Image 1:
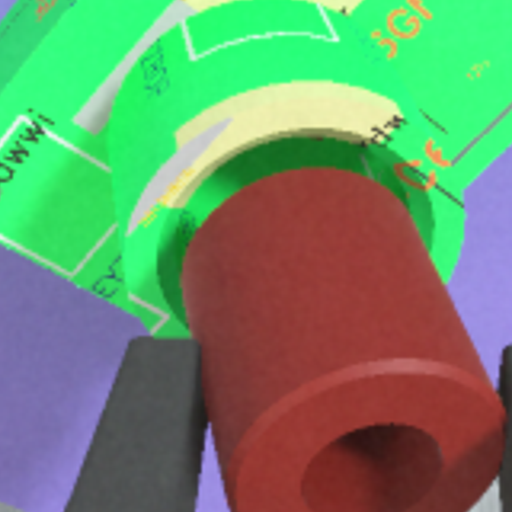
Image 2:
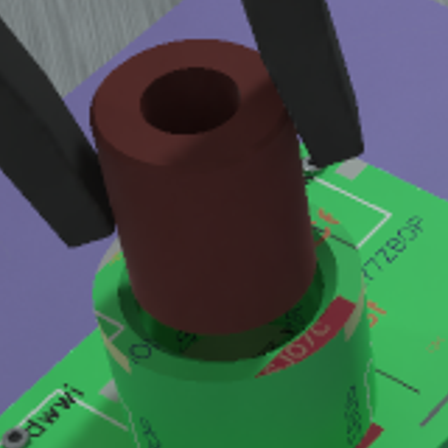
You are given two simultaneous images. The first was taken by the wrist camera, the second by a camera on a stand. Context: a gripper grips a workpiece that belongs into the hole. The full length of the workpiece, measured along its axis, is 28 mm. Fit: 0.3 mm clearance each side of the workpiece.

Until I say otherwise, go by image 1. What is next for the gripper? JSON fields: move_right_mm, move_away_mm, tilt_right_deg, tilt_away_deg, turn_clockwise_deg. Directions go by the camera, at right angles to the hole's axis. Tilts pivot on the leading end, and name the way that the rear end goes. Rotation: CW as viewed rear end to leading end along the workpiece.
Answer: {"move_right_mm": 0.3, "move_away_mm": -0.2, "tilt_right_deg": 0, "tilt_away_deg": 0, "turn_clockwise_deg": 0}
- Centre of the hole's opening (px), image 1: x=298, y=251
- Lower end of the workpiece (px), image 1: x=302, y=271
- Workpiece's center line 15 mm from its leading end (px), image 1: x=336, y=371
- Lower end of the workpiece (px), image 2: x=223, y=266
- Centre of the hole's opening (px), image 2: x=228, y=281
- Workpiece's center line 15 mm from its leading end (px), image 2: x=206, y=181
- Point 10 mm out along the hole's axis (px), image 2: x=217, y=226
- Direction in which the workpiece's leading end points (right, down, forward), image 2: [0.01, 0.60, 0.80]
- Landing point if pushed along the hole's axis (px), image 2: x=226, y=282
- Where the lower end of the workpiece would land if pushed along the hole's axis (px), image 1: x=295, y=253

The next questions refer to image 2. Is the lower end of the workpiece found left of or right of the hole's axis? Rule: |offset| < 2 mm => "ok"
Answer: ok
